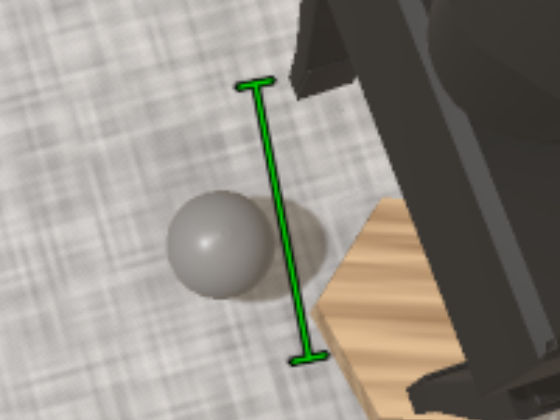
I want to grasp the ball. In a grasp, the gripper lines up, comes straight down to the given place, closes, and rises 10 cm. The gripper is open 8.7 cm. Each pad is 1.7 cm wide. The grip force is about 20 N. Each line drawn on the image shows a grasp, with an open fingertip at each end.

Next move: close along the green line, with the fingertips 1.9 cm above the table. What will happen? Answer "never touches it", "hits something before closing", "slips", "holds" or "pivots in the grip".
slips
